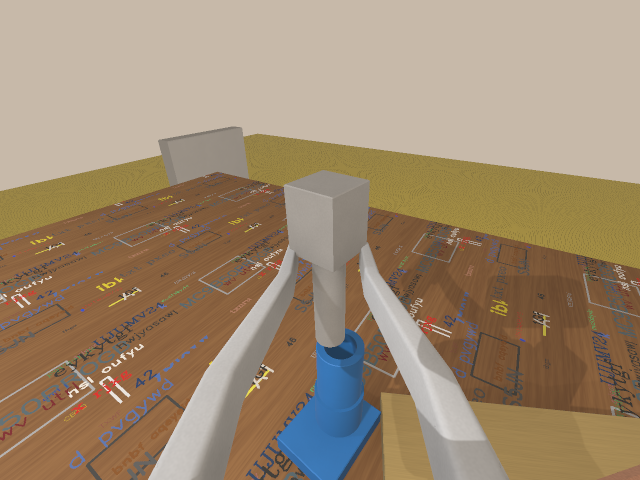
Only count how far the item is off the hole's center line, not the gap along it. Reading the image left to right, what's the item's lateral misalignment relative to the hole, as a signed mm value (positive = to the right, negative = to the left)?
-6.4 mm
